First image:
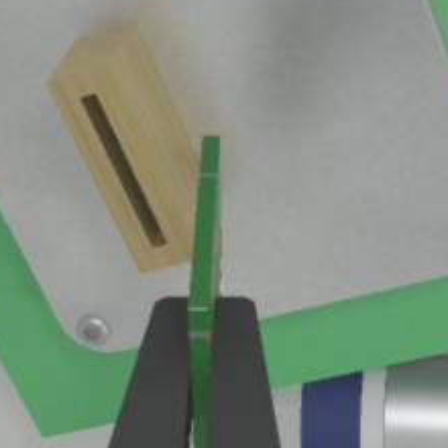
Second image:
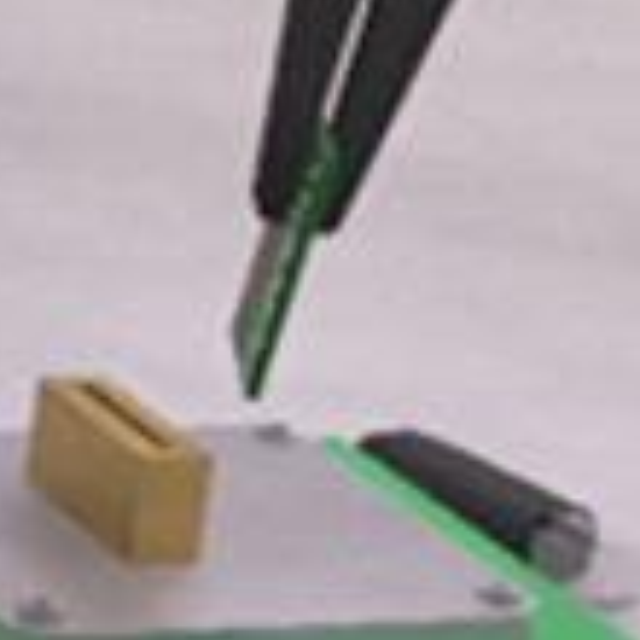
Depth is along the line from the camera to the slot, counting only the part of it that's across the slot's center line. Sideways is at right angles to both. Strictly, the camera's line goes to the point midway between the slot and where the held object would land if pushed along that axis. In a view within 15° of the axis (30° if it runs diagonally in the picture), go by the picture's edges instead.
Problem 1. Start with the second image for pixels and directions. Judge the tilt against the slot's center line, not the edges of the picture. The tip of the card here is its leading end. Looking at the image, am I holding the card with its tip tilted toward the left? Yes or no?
Yes

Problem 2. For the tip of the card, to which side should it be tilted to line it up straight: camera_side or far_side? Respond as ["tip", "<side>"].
["tip", "camera_side"]

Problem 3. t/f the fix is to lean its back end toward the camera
false

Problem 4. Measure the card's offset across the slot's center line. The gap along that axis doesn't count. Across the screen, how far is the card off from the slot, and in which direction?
14 mm to the right

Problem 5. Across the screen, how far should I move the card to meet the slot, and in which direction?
14 mm to the left

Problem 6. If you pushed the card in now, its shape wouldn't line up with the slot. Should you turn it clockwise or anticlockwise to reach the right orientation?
Turn it anticlockwise.

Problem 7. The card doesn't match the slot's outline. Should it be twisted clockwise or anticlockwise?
anticlockwise

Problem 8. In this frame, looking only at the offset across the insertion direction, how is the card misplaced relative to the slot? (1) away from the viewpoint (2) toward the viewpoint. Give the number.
1
